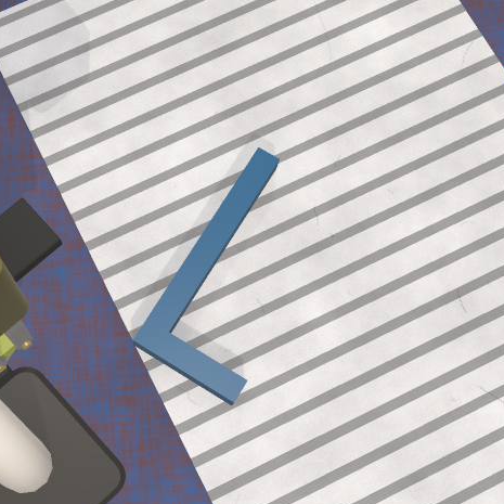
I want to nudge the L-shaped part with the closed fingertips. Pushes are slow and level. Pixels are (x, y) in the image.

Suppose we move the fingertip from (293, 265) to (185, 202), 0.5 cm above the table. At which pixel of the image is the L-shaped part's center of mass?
(205, 282)

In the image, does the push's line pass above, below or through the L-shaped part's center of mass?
Above it

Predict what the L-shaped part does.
It slides, and turns counterclockwise by about 30° (seen from above).
